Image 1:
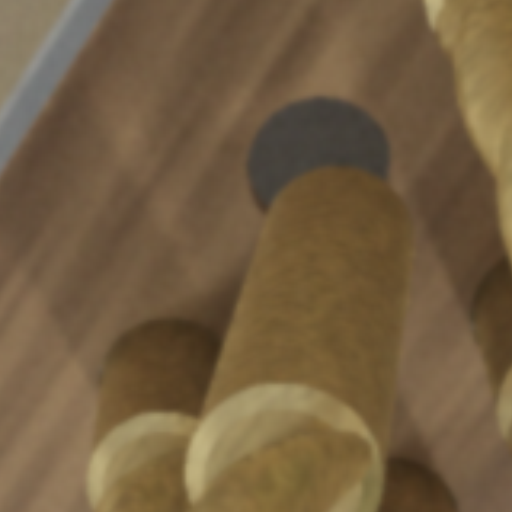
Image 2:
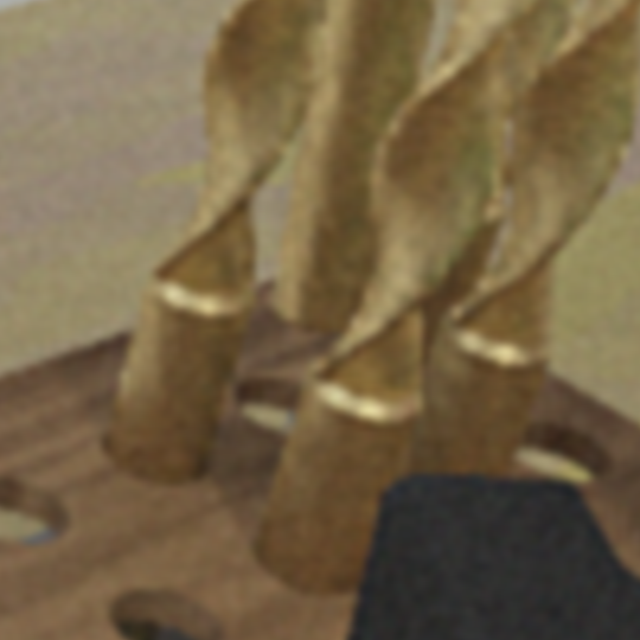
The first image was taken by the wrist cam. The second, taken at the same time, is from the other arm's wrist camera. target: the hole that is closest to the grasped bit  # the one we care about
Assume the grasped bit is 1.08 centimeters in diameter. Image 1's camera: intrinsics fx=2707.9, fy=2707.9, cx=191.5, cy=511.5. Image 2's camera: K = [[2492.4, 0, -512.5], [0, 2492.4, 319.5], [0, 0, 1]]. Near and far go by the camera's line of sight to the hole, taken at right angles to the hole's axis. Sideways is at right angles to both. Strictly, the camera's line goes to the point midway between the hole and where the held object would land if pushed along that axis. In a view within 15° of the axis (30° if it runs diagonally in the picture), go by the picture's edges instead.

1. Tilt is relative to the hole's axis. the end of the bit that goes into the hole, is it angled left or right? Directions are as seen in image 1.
right
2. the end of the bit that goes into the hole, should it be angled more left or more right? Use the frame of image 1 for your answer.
left
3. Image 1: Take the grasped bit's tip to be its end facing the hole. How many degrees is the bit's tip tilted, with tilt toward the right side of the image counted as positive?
5.7°
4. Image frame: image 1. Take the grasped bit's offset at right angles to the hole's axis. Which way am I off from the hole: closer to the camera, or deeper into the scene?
Deeper into the scene.
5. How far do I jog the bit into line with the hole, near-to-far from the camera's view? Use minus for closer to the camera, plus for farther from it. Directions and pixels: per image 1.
-1.7 mm
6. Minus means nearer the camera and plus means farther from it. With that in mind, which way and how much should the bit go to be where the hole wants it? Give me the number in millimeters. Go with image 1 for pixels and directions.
-1.7 mm
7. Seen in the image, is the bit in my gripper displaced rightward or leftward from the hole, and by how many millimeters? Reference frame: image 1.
Rightward, 0.8 mm
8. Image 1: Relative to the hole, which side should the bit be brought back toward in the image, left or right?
Left
